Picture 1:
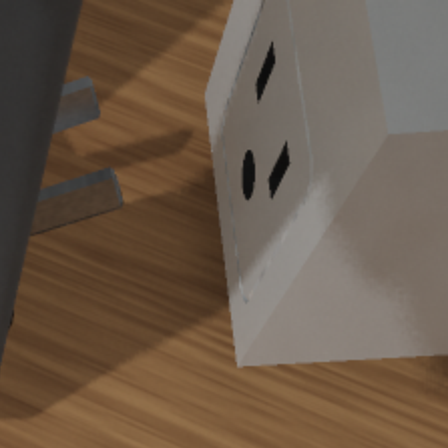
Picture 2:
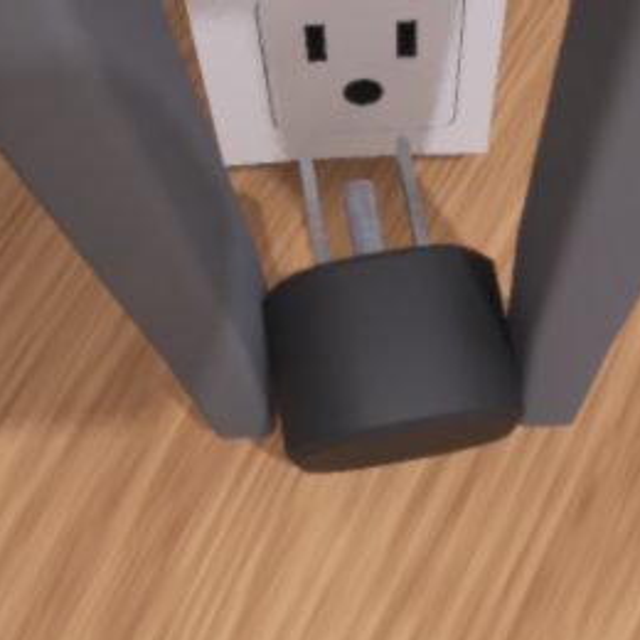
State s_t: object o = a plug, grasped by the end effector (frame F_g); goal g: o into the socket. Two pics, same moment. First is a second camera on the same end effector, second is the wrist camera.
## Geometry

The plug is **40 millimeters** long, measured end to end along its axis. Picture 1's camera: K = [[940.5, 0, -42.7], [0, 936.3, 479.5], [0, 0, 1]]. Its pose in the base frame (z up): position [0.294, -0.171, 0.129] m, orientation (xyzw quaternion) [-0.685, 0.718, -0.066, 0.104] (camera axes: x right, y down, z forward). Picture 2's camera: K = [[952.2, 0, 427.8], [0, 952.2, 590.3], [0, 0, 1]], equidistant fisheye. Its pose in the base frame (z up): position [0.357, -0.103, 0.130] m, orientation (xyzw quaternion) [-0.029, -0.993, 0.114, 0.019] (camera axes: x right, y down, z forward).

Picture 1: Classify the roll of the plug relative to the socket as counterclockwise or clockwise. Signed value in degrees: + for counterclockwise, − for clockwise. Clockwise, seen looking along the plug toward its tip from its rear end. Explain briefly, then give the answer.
Across its tip, its midline runs from [101, 116] to [125, 213]
Matched to the socket, that would run from [101, 115] to [126, 214]
So it's rolled about 2° counterclockwise
Answer: 2
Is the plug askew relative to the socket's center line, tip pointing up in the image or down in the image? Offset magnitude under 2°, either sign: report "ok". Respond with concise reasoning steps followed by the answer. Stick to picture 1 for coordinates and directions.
Tip at [113, 164]
10 mm back along its center line: [35, 189]
If it were straight, that would be at [32, 169]
The difference has a component of 19.9 px down in the image
At about 8.35 px/mm, that's 19.9 / 8.35 = 2.4 mm
Its rear end leans asin(2.4 / 10) = 14° that way, so its tip points up in the image
Answer: Up
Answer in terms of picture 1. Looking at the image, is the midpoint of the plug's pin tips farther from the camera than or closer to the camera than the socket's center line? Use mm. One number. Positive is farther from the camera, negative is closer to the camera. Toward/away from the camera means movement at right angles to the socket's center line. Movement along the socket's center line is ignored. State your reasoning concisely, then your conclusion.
Picture 1: tip at [113, 164], socket at [260, 147]
Picture 2: tip at [355, 168], socket at [362, 65]
Let g be the gap along the axis, d the offset away from picture 1's camera, and s the offset downward in picture 1
s ≈ 0.7 mm
In picture 1 it looks 17.2 mm out along the axis: 0.96 g + 0.26 d = 17.2
In picture 2 it looks -1.4 mm across the axis (right is positive): -0.53 d + 0.85 s = -1.4
Solving: g = 16.9 mm, d = 3.8 mm
Answer: 3.8
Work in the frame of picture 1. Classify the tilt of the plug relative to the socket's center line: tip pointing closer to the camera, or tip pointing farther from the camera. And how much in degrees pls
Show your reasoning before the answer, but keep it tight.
If it were straight, the plug would be seen about 83° from end-on
It's seen about 91° from end-on
Its rear end leans 91 - 83 = 8° farther from the camera, so its tip points closer to the camera
Answer: 8° closer
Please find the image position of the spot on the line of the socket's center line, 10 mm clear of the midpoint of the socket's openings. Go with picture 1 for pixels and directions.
[175, 153]
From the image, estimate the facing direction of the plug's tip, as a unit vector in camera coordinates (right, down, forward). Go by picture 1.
[0.94, -0.24, -0.25]
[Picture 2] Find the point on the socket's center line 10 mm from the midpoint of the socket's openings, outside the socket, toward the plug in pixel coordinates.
[364, 115]
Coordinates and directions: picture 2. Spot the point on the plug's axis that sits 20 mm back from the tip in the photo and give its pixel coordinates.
[380, 302]
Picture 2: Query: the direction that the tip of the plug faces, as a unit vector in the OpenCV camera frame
[-0.18, -0.98, -0.02]
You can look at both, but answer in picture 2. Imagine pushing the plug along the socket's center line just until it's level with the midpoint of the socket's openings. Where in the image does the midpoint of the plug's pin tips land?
[352, 83]
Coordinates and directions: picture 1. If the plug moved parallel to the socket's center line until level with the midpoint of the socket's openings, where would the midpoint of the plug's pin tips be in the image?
[251, 154]
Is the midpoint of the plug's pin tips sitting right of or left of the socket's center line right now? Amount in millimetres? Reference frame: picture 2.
1.4 mm left
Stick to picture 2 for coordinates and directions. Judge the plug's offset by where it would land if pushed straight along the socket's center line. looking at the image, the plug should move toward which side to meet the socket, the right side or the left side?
the right side
